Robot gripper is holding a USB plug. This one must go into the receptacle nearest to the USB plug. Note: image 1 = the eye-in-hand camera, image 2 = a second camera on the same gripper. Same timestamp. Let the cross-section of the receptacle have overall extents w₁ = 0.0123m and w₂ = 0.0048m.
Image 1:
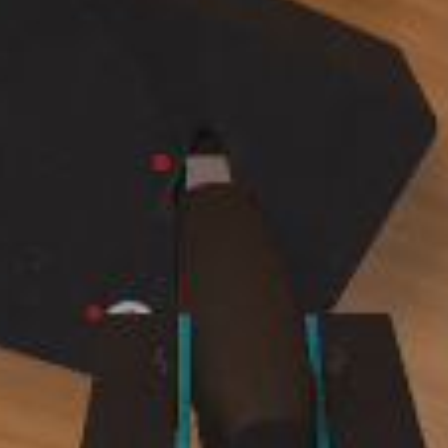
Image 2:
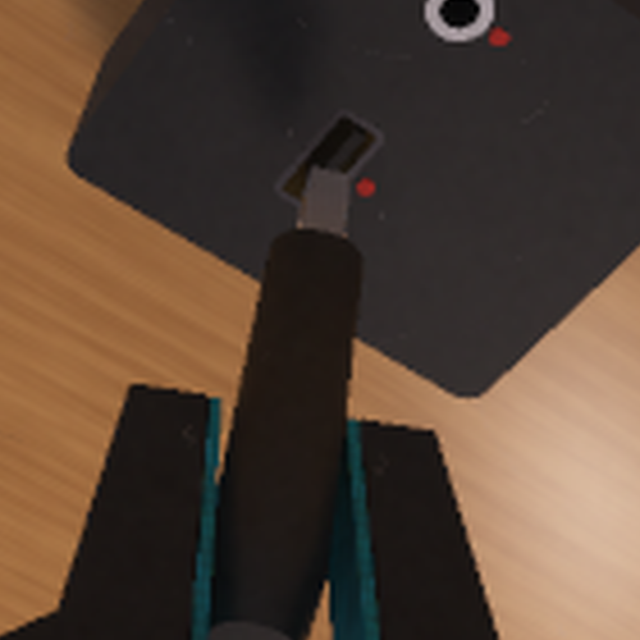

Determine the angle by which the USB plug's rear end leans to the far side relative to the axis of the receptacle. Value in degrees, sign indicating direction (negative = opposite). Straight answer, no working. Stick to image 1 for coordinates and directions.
-3.0
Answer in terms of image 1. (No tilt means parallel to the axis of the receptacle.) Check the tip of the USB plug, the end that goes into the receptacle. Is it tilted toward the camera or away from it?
Away from it
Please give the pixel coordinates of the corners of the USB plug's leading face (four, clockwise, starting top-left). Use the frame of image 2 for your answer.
(311, 164), (353, 174), (330, 259), (290, 250)
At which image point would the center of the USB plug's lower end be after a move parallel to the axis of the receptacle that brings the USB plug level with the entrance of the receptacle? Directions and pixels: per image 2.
(324, 167)
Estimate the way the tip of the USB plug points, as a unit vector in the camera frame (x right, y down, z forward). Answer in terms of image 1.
[-0.09, -0.55, 0.83]
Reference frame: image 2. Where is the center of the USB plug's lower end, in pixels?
(321, 213)
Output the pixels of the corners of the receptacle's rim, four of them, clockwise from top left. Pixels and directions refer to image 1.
(202, 126), (237, 140), (197, 223), (163, 210)
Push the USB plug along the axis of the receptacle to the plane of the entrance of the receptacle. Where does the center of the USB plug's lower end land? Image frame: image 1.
(202, 171)
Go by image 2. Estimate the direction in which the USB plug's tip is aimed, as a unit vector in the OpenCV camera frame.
[0.13, -0.52, 0.85]
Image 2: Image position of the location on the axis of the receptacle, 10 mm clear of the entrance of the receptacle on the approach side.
(324, 215)
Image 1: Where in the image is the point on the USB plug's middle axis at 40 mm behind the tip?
(248, 385)
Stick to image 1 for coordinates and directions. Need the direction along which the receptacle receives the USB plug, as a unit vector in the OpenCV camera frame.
[-0.05, -0.60, 0.80]
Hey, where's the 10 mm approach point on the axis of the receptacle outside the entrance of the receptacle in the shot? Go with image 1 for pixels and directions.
(203, 214)
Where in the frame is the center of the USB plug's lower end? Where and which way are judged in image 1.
(205, 203)
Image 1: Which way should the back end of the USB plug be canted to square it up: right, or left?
It should be canted left.
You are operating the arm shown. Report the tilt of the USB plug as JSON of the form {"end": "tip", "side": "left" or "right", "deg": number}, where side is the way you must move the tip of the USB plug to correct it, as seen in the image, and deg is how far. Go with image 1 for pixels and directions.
{"end": "tip", "side": "right", "deg": 3.0}
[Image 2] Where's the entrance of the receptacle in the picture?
(328, 163)
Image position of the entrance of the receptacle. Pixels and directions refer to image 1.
(199, 176)
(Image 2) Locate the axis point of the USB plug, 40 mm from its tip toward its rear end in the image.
(270, 518)
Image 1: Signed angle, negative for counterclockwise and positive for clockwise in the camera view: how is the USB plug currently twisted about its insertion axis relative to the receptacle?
-23.7°
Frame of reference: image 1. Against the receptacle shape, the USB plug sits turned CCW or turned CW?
CCW
